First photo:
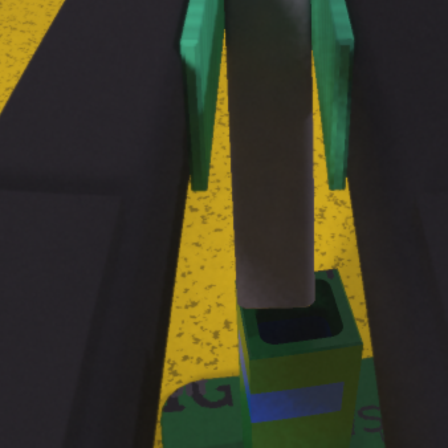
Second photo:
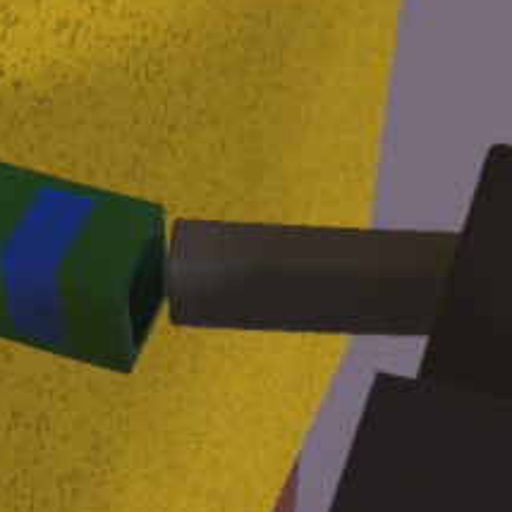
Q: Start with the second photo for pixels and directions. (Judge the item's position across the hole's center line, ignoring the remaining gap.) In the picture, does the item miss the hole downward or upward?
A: It misses upward in the picture.

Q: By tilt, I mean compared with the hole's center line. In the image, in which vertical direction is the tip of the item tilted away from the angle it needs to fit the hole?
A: Down

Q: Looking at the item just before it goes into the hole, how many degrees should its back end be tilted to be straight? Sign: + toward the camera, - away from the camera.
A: +11°
